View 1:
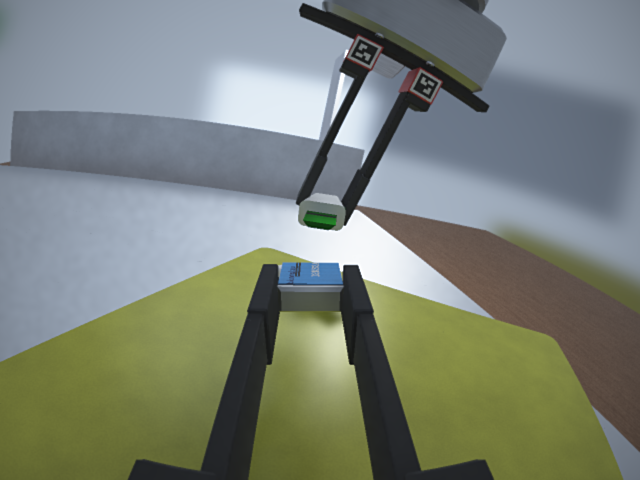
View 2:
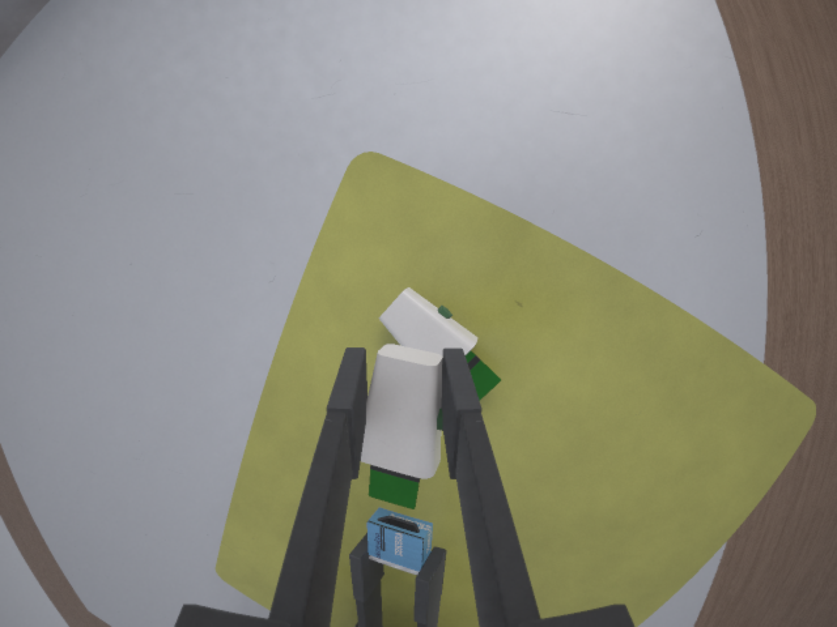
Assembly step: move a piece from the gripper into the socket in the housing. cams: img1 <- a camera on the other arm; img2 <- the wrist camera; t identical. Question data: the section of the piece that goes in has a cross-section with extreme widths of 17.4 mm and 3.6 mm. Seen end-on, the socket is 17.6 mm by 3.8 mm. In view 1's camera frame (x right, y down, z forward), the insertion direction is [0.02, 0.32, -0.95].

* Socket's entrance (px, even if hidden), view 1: (310, 274)
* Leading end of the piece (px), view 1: (318, 225)
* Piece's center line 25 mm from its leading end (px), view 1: (322, 213)
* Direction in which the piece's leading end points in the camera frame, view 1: [-0.08, 0.33, -0.94]
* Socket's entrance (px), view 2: (399, 523)
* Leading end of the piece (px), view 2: (392, 500)
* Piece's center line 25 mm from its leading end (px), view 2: (399, 444)
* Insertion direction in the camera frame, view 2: [-0.03, 0.97, 0.23]
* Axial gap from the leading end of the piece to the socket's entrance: 25.7 mm
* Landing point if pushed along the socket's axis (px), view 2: (392, 549)
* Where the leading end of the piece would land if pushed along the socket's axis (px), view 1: (320, 242)

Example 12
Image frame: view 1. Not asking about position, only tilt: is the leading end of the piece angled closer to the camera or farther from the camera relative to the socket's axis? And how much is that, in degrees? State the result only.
1° farther

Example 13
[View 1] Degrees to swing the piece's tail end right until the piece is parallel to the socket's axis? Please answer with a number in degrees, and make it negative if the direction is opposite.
-6

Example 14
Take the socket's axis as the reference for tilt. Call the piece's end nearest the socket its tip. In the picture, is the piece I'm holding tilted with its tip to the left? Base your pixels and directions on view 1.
Yes

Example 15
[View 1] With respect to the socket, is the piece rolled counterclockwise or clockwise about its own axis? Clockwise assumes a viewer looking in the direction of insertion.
Counterclockwise

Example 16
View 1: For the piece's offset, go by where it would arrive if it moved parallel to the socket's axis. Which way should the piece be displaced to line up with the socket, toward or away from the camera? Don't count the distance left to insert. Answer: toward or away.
away

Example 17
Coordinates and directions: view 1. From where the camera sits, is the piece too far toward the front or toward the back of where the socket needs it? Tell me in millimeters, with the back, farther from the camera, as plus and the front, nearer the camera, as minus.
-15.1 mm

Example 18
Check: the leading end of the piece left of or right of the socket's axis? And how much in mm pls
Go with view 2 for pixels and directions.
2.8 mm left

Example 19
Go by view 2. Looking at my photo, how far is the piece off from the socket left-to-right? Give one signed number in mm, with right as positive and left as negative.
-2.8 mm
